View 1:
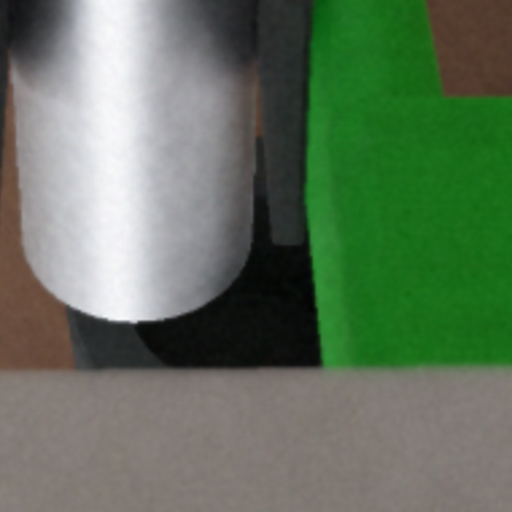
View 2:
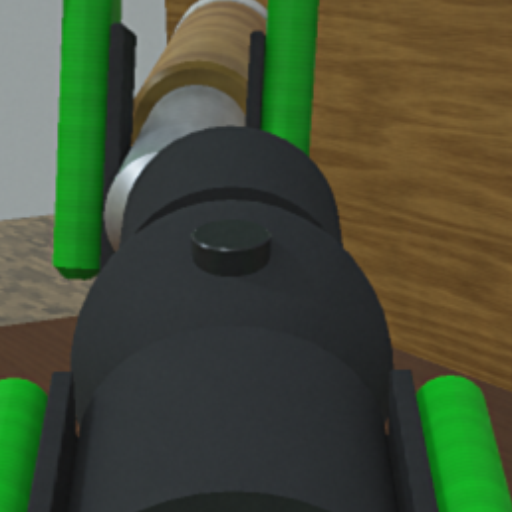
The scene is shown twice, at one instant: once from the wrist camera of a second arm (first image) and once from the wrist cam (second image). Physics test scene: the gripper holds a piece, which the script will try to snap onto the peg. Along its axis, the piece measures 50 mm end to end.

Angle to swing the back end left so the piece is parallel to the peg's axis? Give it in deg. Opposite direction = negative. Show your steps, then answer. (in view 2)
Leading end at (231, 228)
30 mm back along its center line: (232, 429)
If it were straight, that would be at (211, 339)
The difference has a component of 20.0 px right
At about 17.7 px/mm, that's 20.0 / 17.7 = 1.1 mm
Its back end leans asin(1.1 / 30) = 2° that way, so its leading end points left
So: 2
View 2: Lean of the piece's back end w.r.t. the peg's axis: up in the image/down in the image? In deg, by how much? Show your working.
Leading end at (231, 228)
30 mm back along its center line: (232, 429)
If it were straight, that would be at (211, 339)
The difference has a component of 92.8 px down in the image
At about 16.94 px/mm, that's 92.8 / 16.94 = 5.5 mm
Its back end leans asin(5.5 / 30) = 11° that way, so its leading end points up in the image
So: Down, 11 degrees
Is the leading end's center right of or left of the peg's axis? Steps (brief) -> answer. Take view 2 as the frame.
Leading end at (231, 228), peg at (169, 222)
Gap along the axis ≈ 1.5 mm
Pushed straight on, it lands at (231, 224)
Its miss has a component of 62.4 px right
Scale that way ≈ 13.86 px/mm
Offset = 62.4 / 13.86 = 4.5 mm
So: Right
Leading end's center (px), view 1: (242, 281)
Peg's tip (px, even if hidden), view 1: (137, 258)
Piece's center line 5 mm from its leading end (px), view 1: (245, 337)
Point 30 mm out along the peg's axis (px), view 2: (133, 330)
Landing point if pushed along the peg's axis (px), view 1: (243, 258)
